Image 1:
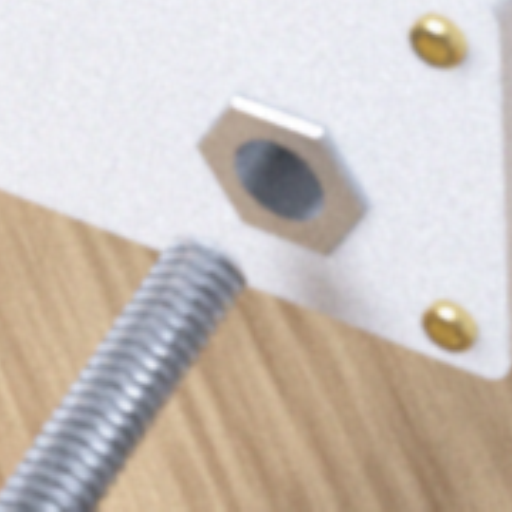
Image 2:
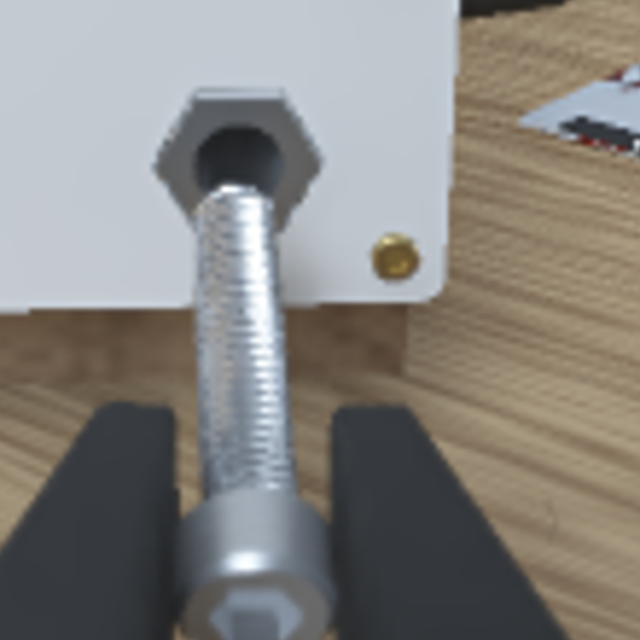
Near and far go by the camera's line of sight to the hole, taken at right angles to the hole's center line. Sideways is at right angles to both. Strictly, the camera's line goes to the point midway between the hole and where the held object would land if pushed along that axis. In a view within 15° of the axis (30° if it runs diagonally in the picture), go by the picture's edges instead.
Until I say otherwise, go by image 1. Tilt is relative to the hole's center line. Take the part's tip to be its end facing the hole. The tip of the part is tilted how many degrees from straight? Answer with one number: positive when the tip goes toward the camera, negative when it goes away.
+11.1°
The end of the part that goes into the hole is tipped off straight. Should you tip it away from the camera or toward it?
away
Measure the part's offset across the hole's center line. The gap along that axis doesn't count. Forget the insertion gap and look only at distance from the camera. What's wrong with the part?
Too far from the camera.
